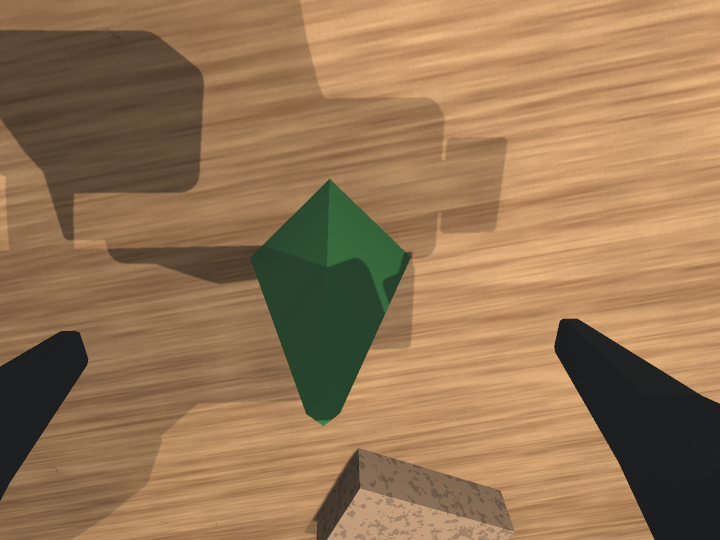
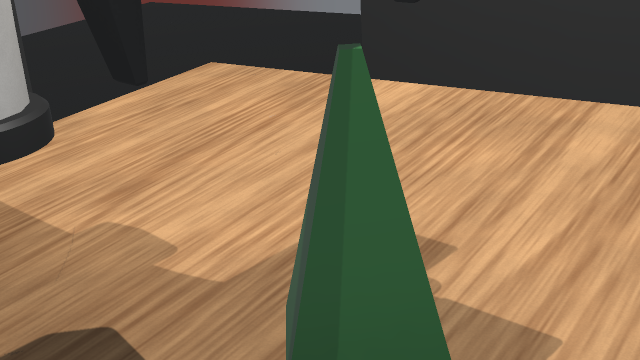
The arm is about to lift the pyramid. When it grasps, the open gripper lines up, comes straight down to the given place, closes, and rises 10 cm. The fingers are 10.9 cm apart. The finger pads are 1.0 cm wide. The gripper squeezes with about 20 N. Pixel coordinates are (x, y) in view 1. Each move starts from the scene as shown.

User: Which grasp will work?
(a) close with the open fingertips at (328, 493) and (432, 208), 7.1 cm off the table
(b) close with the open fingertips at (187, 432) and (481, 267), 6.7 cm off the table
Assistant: (b)
